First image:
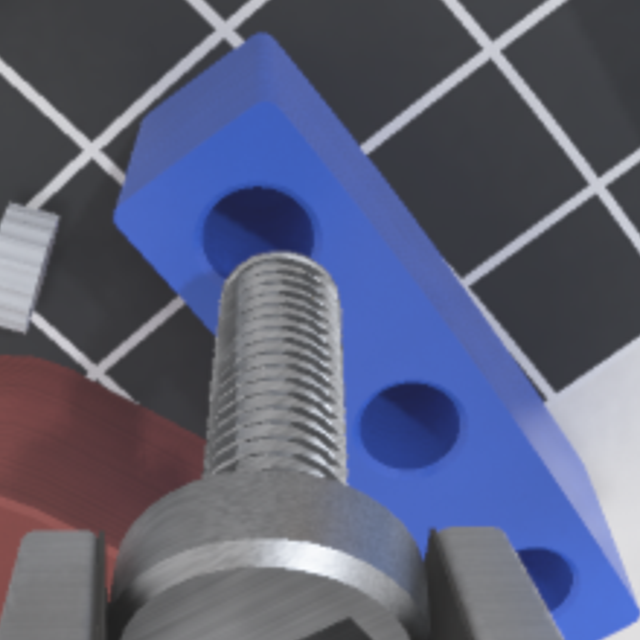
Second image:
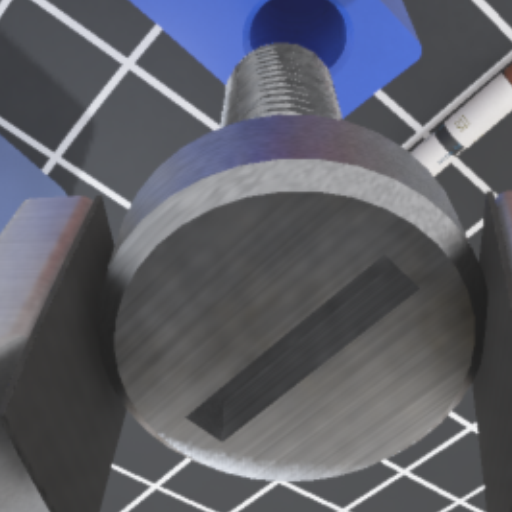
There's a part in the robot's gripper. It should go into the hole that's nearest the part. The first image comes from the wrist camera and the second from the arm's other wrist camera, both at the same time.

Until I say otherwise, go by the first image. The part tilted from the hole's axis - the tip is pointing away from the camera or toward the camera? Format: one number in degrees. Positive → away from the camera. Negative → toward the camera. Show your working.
If it were straight, the part would be seen about 25° from end-on
It's seen about 32° from end-on
Its tail end leans 32 - 25 = 7° away from the camera, so its tip points toward the camera
So: -7
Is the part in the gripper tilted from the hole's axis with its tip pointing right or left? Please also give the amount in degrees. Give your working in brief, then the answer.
Tip at (280, 300)
50 mm back along its center line: (274, 502)
If it were straight, that would be at (288, 465)
The difference has a component of 14.7 px left
At about 7.74 px/mm, that's 14.7 / 7.74 = 1.9 mm
Its tail end leans asin(1.9 / 50) = 2° that way, so its tip points right
So: Right, 2°
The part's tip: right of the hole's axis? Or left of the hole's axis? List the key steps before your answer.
Tip at (280, 300), hole at (258, 242)
Gap along the axis ≈ 26.2 mm
Pushed straight in, it lands at (277, 241)
Its miss has a component of 19.8 px right
Scale that way ≈ 5.45 px/mm
Offset = 19.8 / 5.45 = 3.6 mm
So: Right
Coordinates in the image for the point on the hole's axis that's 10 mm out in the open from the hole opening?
(258, 263)
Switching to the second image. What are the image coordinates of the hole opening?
(298, 38)
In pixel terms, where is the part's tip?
(280, 91)
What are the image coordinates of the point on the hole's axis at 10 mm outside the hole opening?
(298, 55)
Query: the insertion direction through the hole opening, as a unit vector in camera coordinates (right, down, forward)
[-0.10, -0.68, 0.73]
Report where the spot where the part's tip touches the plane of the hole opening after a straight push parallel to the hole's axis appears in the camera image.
(281, 41)
